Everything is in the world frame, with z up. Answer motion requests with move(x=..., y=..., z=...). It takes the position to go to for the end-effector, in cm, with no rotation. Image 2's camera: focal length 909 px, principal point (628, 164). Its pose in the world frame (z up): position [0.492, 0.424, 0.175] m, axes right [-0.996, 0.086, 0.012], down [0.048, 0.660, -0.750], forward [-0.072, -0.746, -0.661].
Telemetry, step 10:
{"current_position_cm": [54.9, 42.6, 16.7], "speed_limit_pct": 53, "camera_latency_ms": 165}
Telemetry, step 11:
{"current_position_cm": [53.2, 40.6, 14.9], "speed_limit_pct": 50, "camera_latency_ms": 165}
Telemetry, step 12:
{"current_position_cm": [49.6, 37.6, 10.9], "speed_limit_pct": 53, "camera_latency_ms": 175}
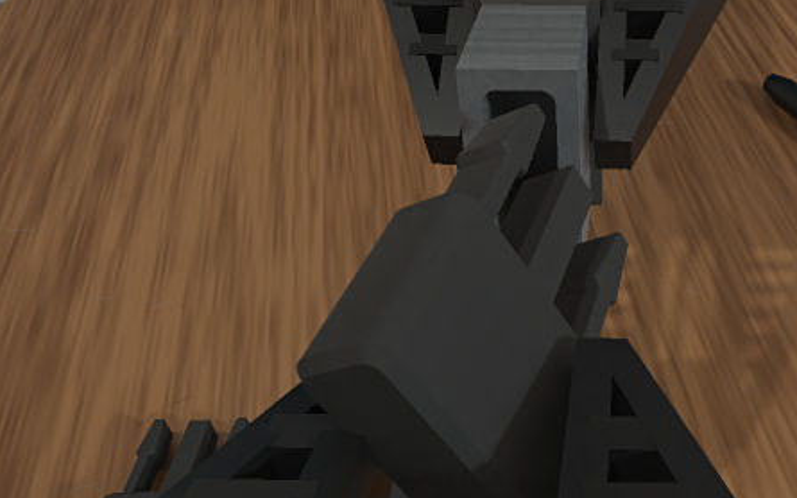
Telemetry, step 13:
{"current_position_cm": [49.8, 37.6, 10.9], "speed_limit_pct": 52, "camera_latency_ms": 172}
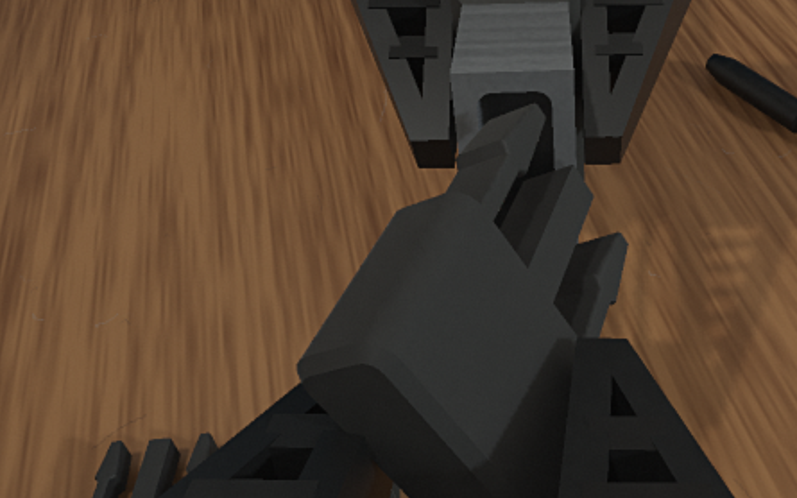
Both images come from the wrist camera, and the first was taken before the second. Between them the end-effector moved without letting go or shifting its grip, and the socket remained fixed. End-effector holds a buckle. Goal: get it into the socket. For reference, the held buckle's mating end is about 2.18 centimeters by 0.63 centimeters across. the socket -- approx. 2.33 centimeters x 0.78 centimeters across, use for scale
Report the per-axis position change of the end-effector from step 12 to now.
[0.2, 0.0, 0.0]
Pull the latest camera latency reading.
172 ms
